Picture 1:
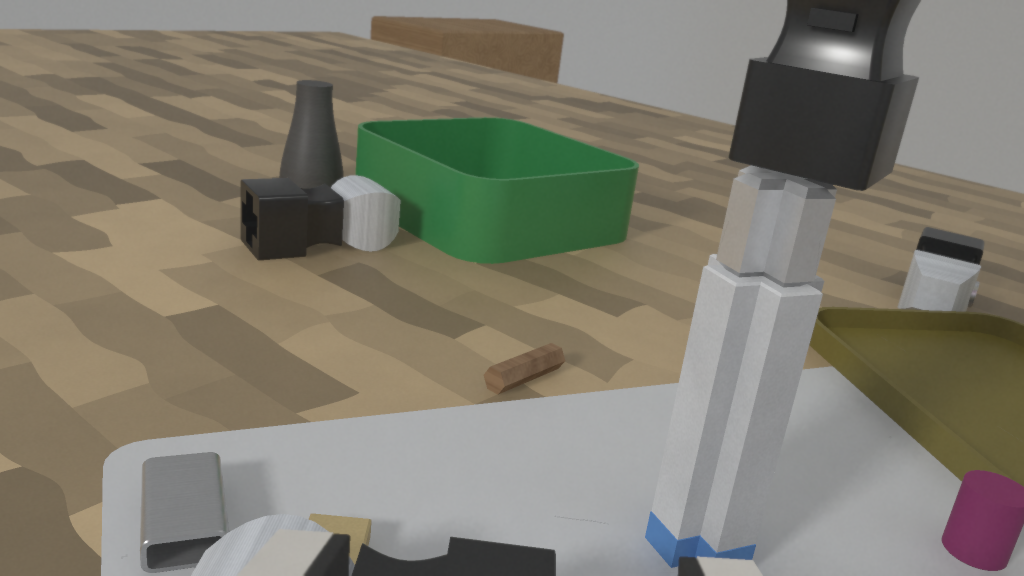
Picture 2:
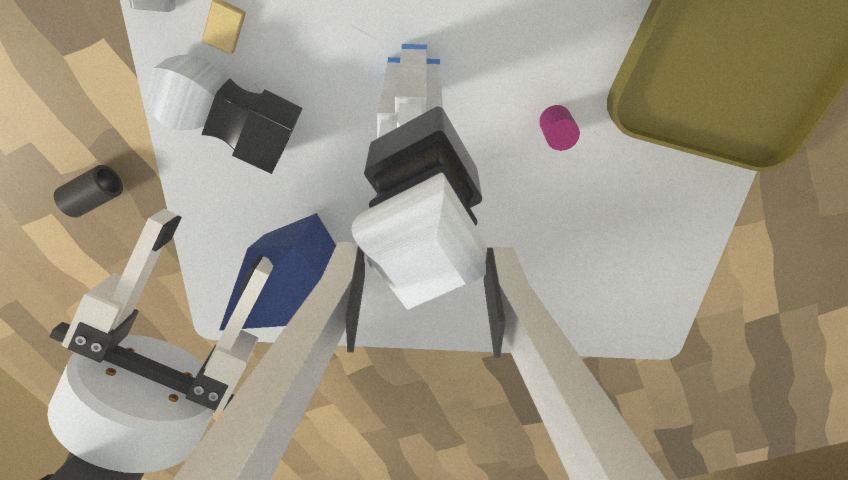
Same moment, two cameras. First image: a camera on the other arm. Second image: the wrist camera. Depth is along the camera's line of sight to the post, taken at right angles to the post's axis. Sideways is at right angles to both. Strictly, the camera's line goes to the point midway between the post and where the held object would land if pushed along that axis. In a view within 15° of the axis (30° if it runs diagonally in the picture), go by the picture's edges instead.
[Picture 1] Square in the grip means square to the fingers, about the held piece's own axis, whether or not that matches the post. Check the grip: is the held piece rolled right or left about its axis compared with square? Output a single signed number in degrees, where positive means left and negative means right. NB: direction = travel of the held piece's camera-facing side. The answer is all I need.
-32

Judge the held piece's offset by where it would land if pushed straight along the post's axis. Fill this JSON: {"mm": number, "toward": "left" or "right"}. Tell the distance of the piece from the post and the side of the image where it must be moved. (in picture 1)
{"mm": 4.7, "toward": "left"}

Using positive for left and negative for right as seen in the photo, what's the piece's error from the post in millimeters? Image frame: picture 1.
-4.7 mm

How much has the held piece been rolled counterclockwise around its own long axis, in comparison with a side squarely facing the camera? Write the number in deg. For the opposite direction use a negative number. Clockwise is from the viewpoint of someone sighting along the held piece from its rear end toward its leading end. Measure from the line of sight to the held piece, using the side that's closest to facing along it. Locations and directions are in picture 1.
-13

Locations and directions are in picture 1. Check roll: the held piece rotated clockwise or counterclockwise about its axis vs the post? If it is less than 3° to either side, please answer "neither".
Counterclockwise

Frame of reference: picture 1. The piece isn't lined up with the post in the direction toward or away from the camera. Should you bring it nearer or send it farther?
Nearer

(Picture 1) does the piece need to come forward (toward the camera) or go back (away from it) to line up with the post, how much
forward, 3.9 mm

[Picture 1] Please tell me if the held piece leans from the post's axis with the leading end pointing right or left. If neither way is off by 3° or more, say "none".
none
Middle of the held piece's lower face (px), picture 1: (811, 165)
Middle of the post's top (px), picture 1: (787, 175)
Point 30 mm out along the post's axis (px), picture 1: (819, 44)
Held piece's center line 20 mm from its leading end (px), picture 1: (832, 80)
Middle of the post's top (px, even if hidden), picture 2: (408, 153)
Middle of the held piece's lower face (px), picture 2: (424, 158)
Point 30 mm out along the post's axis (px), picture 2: (405, 191)
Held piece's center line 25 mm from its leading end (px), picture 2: (423, 189)
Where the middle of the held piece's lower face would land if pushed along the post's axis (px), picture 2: (424, 155)
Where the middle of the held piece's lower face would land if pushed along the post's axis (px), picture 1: (808, 176)
